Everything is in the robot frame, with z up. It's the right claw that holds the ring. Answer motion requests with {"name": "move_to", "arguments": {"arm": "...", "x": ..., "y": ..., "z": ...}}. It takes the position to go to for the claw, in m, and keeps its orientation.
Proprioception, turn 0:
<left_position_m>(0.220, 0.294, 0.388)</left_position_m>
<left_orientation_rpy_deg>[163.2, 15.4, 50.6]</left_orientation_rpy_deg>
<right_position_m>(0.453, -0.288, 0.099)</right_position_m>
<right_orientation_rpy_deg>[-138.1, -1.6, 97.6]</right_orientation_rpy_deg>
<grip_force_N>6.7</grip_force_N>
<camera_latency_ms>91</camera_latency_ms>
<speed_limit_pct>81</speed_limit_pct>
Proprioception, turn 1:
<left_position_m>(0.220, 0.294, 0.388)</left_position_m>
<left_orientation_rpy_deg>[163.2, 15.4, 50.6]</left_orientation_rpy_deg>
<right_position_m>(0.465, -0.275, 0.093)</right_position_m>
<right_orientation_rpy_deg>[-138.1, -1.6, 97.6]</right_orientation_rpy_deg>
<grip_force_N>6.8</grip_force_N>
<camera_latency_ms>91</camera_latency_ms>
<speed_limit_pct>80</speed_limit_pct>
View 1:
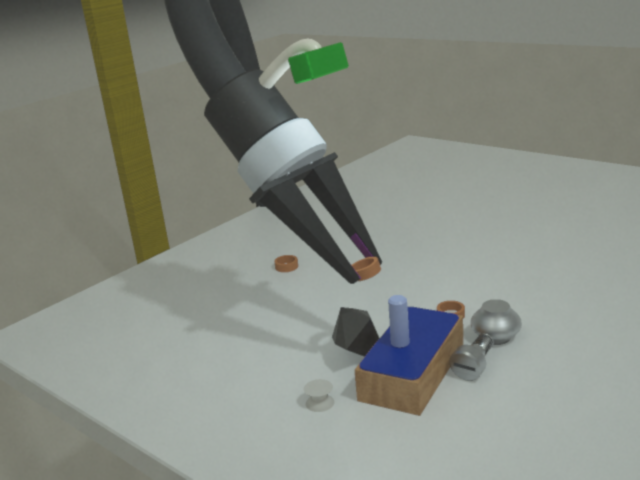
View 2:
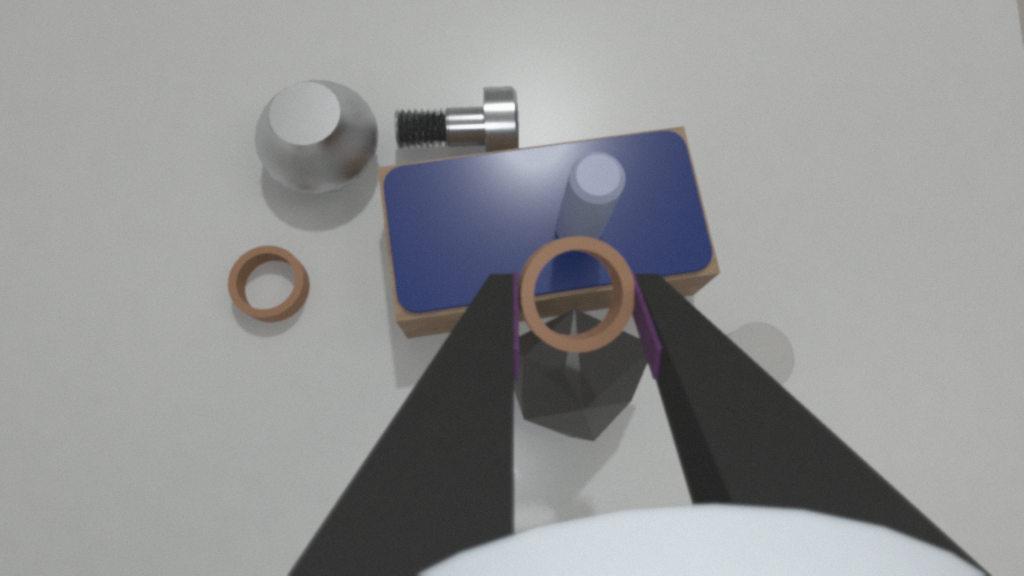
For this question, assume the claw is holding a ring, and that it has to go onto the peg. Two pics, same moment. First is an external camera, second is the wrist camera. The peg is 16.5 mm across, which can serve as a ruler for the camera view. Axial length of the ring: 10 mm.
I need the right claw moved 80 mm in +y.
{"name": "move_to", "arguments": {"arm": "right", "x": 0.465, "y": -0.195, "z": 0.093}}
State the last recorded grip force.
6.8 N
